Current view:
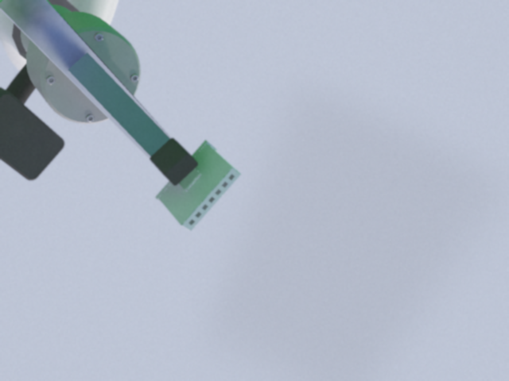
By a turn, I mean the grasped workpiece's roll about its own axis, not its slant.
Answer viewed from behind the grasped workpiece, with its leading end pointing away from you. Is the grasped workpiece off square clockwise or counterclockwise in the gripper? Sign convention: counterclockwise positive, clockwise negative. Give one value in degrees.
-8
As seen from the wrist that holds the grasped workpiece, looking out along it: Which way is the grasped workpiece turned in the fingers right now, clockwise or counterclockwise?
Clockwise
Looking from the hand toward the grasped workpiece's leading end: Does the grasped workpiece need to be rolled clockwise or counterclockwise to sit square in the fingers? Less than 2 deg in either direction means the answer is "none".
Counterclockwise
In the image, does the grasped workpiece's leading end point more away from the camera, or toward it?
Toward
